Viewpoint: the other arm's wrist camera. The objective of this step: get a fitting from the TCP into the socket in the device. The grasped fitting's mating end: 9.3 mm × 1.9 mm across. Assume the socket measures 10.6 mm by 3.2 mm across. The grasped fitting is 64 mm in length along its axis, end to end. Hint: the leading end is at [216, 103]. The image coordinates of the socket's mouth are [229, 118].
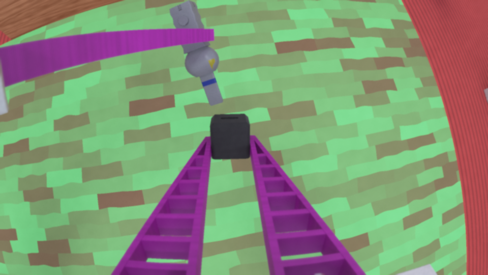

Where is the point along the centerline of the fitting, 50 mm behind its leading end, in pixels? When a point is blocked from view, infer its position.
[189, 27]

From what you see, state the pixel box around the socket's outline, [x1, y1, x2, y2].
[220, 117, 238, 119]

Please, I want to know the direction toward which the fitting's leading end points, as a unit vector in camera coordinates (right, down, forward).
[0.31, 0.90, 0.32]

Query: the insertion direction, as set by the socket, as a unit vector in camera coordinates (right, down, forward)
[0.00, 0.92, 0.39]

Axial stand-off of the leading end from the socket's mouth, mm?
6.1 mm

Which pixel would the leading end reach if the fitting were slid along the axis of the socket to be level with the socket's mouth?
[217, 113]

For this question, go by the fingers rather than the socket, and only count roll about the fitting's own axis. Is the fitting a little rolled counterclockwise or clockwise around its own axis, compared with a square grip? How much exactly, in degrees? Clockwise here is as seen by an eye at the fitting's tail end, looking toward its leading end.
Unclear from this view: somewhere between 1.0° counterclockwise and 32.0° counterclockwise. I'd look again from closer, or from another side.

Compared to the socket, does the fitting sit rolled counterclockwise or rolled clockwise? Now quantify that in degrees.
Can't tell exactly from this view: probably between 17.0° clockwise and 14.0° counterclockwise. I'd look again from closer, or from another side.

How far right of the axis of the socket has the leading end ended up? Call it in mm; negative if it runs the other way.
-7.3

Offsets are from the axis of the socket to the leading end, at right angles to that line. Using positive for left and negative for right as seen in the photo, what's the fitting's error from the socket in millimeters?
+7.3 mm

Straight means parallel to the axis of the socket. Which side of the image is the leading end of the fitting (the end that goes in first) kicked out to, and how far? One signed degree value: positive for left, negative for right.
-17.5°

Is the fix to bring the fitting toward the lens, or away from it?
Toward the lens, 10.1 mm.

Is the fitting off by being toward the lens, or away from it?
Away from the lens, 10.1 mm.

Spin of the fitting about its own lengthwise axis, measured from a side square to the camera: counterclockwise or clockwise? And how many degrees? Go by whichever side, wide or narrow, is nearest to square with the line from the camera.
Hard to tell from this view: somewhere between 33.0° clockwise and 2.0° clockwise. I'd look again from closer, or from another side.
